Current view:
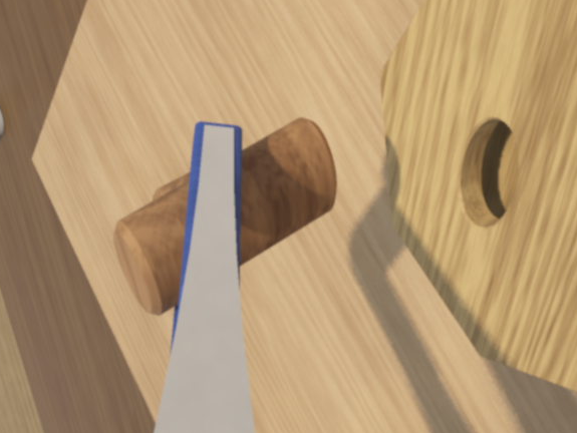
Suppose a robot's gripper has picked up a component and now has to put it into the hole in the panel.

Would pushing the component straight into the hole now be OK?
No. Tilt the component's back end 13° toward the top of the picture and 11° nearer to the camera, pivoting on its tip. Roll it 3° anticlockwise, as seen from its back end. Shift the component 10.6 mm toward the bottom of the picture and 12.6 mm nearer to the camera. Then guide it straight in.

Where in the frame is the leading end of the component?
(319, 163)

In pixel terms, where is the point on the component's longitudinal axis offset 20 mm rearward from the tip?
(224, 218)

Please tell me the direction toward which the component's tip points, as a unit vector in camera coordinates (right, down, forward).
[0.81, -0.49, 0.32]

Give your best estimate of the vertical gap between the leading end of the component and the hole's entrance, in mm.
24.6

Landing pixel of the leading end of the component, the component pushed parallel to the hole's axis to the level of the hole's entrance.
(423, 133)

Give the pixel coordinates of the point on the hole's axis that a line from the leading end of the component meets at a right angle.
(380, 210)

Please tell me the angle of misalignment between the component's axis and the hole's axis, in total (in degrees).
17
